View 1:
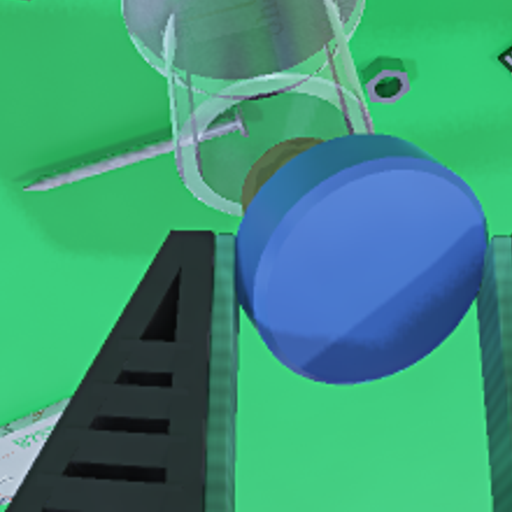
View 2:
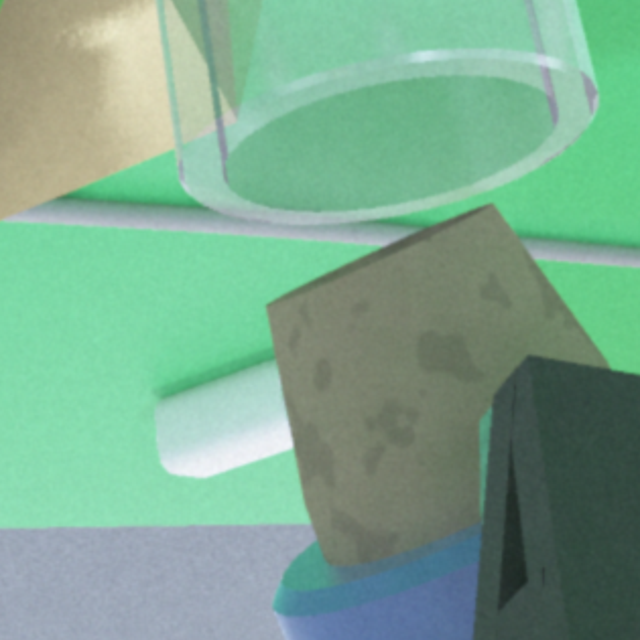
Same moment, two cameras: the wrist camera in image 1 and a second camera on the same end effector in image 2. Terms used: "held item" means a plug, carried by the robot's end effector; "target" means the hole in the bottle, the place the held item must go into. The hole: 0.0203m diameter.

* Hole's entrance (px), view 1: (276, 152)
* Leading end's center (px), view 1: (297, 192)
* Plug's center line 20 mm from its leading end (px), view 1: (366, 266)
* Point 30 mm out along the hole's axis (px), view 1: (319, 348)
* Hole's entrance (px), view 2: (393, 148)
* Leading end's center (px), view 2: (380, 253)
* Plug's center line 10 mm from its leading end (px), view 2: (448, 410)
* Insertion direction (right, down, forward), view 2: [-0.21, -0.88, 0.43]
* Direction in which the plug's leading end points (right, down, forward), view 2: [-0.41, -0.91, 0.06]
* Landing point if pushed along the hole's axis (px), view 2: (363, 160)
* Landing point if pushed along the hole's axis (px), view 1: (290, 158)
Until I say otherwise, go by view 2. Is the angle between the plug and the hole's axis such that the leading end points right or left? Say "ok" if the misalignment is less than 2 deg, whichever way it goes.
Left
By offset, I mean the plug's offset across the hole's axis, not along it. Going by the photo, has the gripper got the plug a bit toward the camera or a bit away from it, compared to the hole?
A bit away from the camera, 1.0 mm.
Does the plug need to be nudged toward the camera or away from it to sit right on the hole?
Toward it
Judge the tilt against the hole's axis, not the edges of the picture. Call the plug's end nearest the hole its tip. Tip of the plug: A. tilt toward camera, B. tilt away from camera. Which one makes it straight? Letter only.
B
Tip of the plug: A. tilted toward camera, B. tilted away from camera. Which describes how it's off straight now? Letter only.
A
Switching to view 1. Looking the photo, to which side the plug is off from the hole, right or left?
Right
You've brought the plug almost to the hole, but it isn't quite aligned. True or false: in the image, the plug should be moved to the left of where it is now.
True
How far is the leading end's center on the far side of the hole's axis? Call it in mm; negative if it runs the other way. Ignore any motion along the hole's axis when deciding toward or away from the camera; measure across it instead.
1.5
